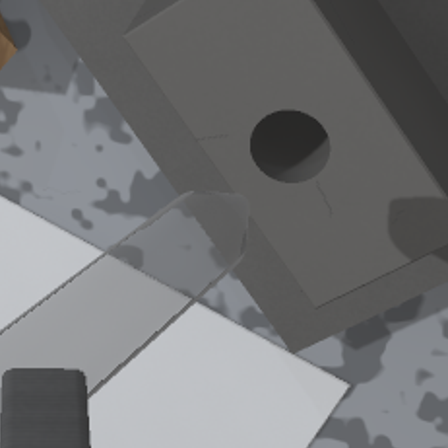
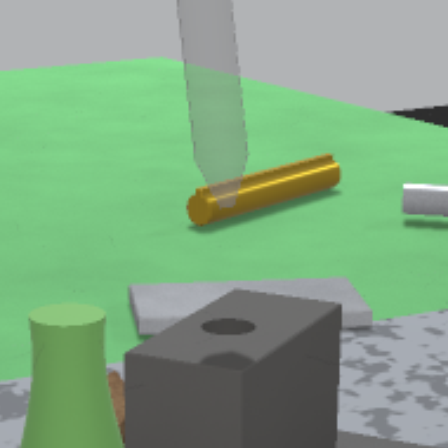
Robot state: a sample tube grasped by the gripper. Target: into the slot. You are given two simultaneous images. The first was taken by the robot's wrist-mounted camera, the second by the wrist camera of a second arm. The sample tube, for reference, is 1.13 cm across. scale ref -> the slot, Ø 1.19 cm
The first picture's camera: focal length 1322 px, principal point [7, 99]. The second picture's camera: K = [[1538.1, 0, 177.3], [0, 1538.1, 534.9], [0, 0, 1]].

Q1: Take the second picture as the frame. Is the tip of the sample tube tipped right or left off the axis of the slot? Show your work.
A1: Tip at [227, 207]
30 mm back along its center line: [210, 61]
If it were straight, that would be at [228, 59]
The difference has a component of 17.9 px left
At about 4.87 px/mm, that's 17.9 / 4.87 = 3.7 mm
Its back end leans asin(3.7 / 30) = 7° that way, so its tip points right
Final answer: Right
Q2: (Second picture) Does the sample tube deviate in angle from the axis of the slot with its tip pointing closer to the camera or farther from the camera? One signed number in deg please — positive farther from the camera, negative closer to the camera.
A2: -17
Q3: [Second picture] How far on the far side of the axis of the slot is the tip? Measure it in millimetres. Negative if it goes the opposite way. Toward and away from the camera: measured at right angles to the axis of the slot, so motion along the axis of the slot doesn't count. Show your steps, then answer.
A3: The second picture: tip at [227, 207], slot at [228, 326]
The first picture: tip at [239, 204], slot at [289, 146]
Let g be the gap along the axis, d the offset away from the second picture's camera, and s the offset to the right in the second picture
s ≈ -0.5 mm
In the second picture it looks 25.0 mm out along the axis: 0.95 g + 0.3 d = 25.0
In the first picture it looks -4.6 mm across the axis (right is positive): -0.94 d + 0.33 s = -4.6
Solving: g = 24.8 mm, d = 4.7 mm
Final answer: 4.7
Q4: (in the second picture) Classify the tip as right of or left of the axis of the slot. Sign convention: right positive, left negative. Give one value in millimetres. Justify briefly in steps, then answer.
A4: Tip at [227, 207], slot at [228, 326]
Gap along the axis ≈ 24.7 mm
Pushed straight in, it lands at [226, 320]
Its miss has a component of 2.5 px left
Scale that way ≈ 4.62 px/mm
Offset = 2.5 / 4.62 = 0.5 mm
Final answer: -0.5
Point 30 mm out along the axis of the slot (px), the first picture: [268, 237]
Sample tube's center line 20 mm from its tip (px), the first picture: [169, 262]
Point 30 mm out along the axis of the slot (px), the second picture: [229, 187]
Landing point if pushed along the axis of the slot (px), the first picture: [260, 133]
